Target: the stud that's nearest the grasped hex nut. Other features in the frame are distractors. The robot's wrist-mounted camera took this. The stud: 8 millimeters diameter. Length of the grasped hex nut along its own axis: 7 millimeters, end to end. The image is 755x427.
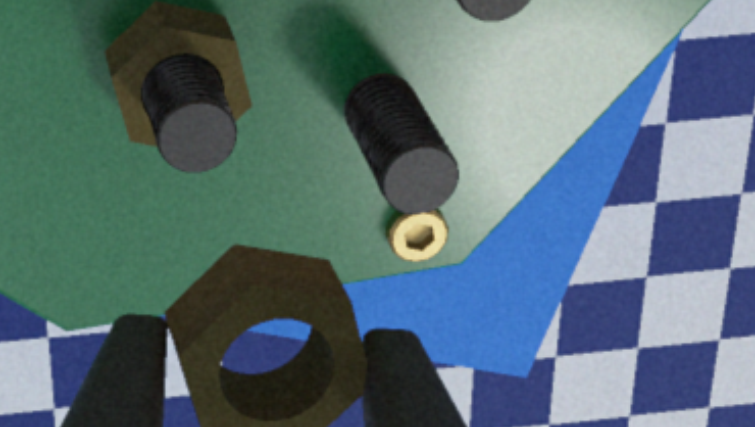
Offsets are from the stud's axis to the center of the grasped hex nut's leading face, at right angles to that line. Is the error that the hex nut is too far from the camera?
No

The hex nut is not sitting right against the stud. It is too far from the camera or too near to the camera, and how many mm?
Too near to the camera, by 3.7 mm.

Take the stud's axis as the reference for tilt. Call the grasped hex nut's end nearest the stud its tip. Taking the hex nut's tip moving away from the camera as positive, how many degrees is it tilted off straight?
3°

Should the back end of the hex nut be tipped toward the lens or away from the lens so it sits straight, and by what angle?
Away from the lens, 3°

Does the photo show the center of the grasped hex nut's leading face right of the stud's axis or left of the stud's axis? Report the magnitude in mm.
left, 0.2 mm
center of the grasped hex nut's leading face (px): [256, 325]
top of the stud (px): [197, 138]
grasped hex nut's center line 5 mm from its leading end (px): [271, 358]
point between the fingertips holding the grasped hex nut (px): [264, 344]
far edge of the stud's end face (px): [208, 171]
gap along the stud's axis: 37.8 mm
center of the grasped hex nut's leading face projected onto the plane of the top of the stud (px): [185, 105]
